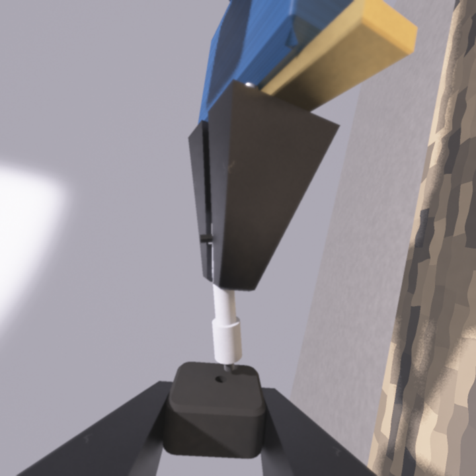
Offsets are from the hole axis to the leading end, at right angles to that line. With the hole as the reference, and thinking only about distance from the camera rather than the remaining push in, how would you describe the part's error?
Further from the camera than the target
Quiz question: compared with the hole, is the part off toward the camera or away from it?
Away from it
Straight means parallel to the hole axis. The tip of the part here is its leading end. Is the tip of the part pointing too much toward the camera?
No
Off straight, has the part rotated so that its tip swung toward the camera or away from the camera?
Away from the camera
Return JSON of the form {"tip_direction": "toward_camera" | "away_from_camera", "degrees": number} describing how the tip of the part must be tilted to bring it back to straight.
{"tip_direction": "toward_camera", "degrees": 6}
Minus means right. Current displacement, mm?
-3.0 mm
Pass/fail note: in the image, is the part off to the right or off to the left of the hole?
Off to the right
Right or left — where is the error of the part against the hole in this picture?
Right
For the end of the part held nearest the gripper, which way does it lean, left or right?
left
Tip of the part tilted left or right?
Right
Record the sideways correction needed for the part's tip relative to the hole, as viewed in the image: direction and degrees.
Left, 9°
